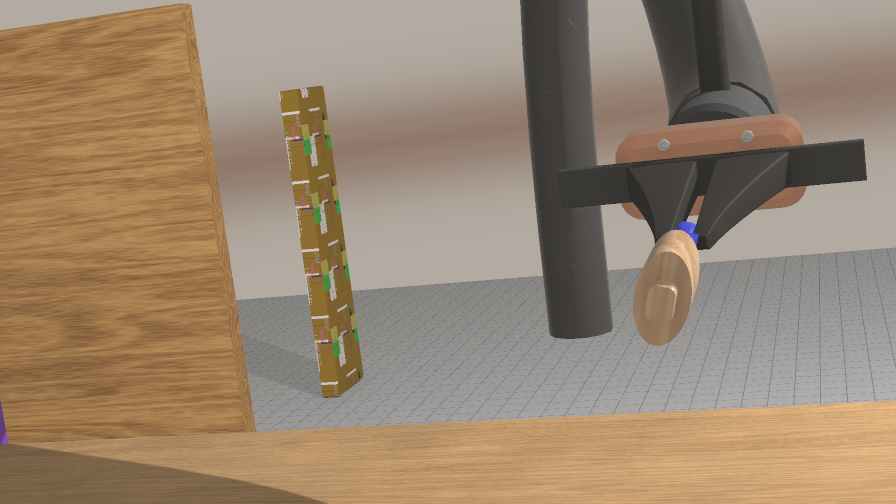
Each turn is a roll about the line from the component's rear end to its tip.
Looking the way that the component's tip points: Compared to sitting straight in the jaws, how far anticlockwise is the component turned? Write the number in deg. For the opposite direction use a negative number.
16
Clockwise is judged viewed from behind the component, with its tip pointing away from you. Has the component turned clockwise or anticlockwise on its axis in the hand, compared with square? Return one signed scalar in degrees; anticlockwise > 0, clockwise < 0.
16
